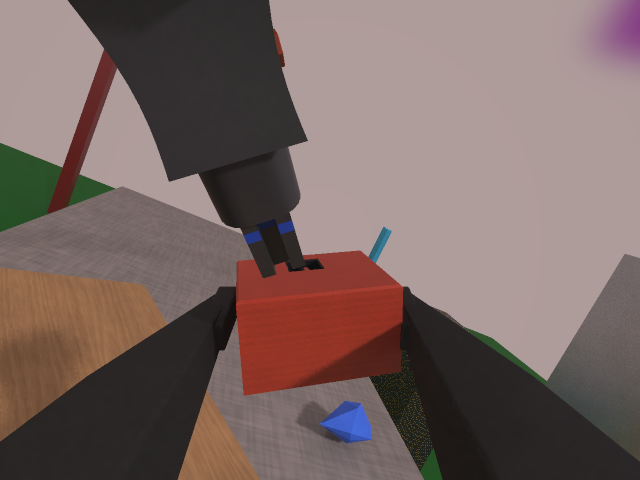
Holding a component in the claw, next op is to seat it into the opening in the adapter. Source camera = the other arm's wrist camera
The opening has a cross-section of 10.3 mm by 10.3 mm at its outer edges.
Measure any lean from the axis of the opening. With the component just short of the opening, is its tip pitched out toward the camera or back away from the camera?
Back away from the camera

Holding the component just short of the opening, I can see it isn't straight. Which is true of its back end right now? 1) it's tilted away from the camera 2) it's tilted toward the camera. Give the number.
2

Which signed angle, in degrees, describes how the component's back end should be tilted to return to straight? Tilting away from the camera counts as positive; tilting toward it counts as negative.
+32°

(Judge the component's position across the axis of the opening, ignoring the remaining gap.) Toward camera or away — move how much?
39 mm away from the camera.

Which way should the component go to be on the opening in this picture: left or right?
right

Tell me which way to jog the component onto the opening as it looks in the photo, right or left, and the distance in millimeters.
Right, 6 millimeters

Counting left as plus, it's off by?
6 mm

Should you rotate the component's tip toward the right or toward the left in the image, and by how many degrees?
Toward the left, 11°
